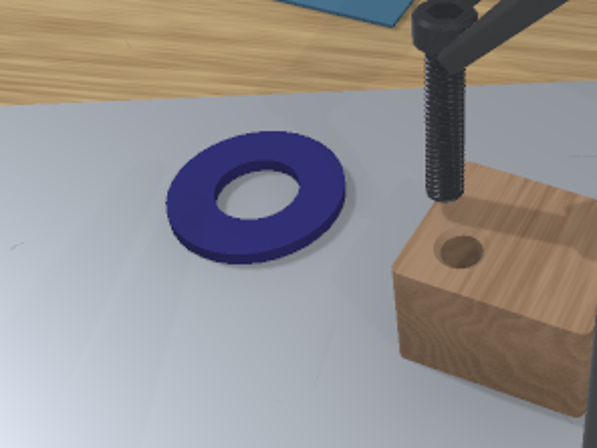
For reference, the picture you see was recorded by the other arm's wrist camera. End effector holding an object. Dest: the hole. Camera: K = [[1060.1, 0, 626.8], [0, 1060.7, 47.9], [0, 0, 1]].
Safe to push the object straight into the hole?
No. Swing the object's upper end 2° left and 8° toward the camera, pivoting on its tip. Shift the object 4.5 mm right and 18.1 mm toward the camera. Then push it straight in.
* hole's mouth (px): (461, 247)
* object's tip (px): (444, 191)
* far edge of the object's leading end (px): (444, 180)
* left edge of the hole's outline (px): (440, 248)
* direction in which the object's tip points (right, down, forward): [-0.09, 0.87, 0.49]
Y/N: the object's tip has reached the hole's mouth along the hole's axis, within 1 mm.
no
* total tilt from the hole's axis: 8°
